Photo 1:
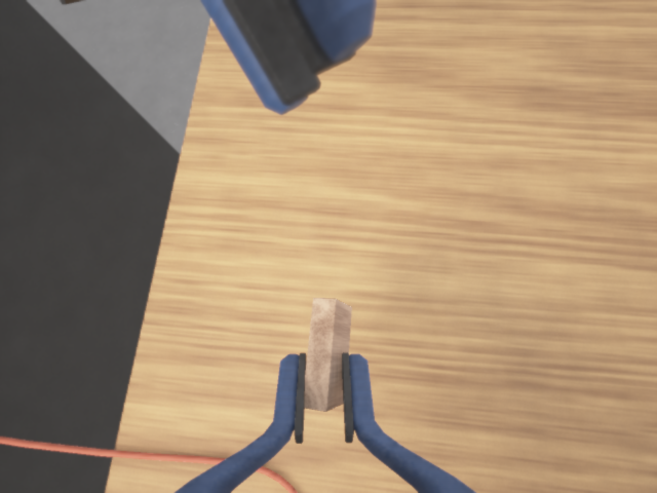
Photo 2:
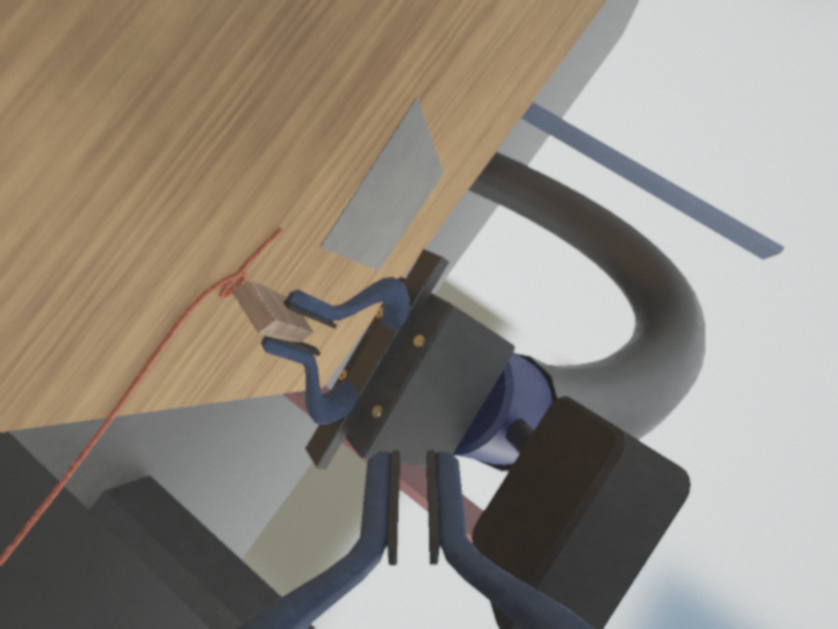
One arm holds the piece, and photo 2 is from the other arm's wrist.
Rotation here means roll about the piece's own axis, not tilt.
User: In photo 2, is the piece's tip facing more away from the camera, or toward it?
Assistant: toward
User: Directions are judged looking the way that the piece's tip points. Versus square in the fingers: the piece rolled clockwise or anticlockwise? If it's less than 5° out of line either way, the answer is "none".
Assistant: anticlockwise
